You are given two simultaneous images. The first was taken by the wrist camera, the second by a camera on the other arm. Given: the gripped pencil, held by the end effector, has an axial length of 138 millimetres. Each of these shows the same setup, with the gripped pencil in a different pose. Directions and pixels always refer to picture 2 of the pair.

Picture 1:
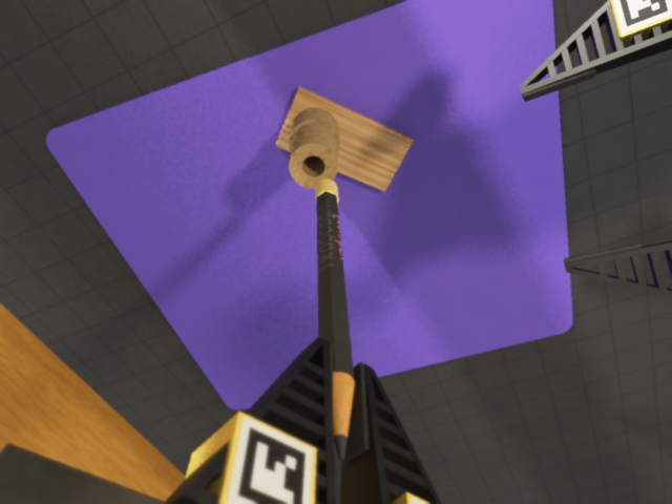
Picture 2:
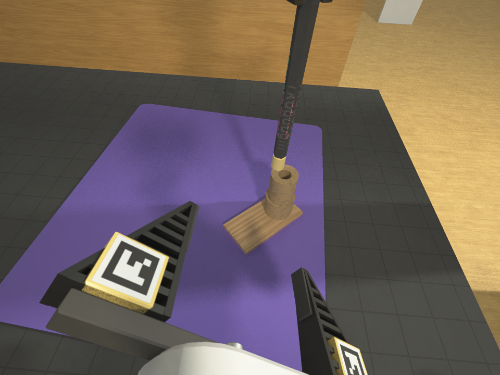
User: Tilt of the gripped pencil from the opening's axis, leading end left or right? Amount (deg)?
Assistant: Left, 1 degree
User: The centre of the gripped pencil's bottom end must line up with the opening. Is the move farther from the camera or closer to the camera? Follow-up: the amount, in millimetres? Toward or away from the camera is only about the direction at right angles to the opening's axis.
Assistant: Farther, 4 mm
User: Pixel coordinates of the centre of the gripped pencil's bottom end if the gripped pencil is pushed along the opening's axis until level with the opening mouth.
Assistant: (275,176)
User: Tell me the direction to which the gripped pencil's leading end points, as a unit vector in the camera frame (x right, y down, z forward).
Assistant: [-0.04, 0.61, 0.79]

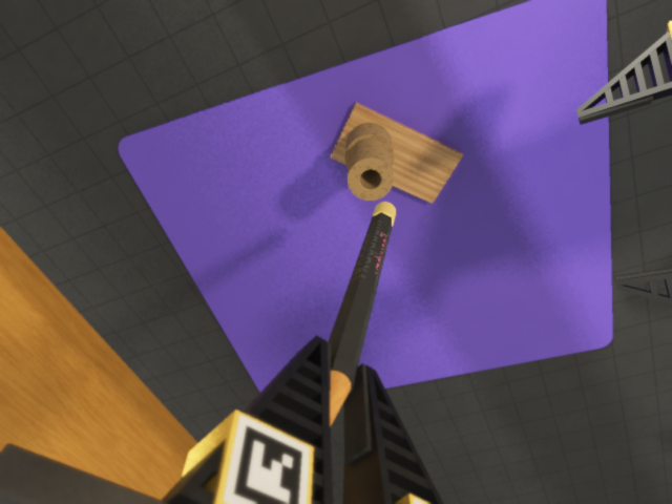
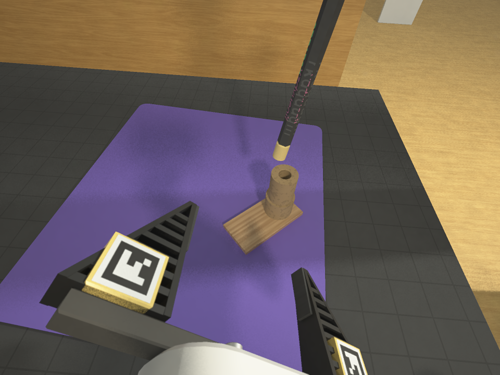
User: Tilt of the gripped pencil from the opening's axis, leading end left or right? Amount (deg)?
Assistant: Left, 8 degrees
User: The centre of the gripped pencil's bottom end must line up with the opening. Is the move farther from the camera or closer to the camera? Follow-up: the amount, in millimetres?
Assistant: Farther, 5 mm
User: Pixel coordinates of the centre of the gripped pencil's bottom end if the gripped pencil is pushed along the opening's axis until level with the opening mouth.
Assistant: (275,176)
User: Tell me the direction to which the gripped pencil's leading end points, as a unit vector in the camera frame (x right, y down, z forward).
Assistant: [-0.19, 0.69, 0.69]

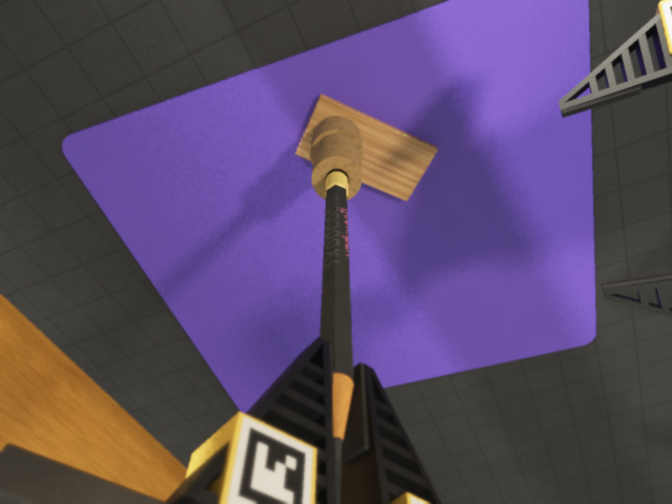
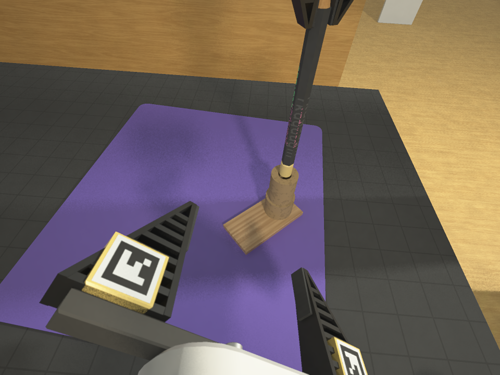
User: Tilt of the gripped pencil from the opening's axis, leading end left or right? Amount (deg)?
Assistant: 0 degrees
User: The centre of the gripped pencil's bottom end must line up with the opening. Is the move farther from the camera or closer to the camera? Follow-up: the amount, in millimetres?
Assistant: 0 mm
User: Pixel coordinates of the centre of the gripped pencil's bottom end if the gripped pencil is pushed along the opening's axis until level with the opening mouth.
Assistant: (284,174)
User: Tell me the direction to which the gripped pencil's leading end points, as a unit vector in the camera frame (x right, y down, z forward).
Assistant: [-0.04, 0.63, 0.77]

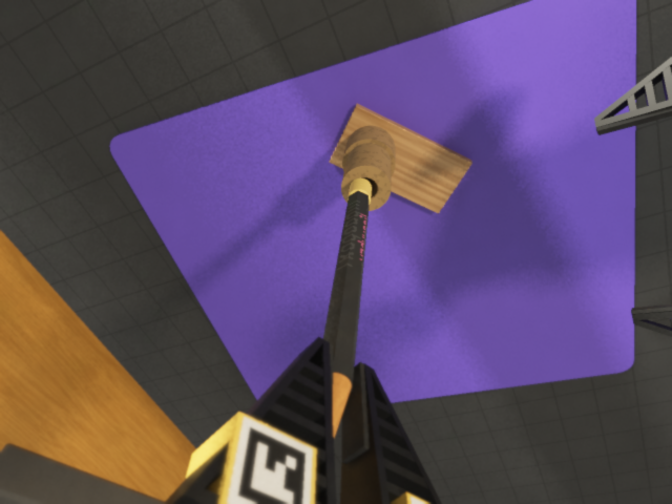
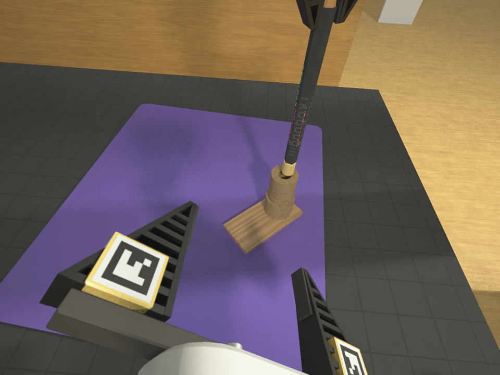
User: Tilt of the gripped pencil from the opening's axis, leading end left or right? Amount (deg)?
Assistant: 0 degrees
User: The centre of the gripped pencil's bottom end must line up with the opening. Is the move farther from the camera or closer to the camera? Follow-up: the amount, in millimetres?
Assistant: Closer, 2 mm
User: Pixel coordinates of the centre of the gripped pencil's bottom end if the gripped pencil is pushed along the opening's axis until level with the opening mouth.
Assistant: (287,172)
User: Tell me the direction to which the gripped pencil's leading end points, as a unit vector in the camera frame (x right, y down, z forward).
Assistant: [-0.04, 0.63, 0.78]
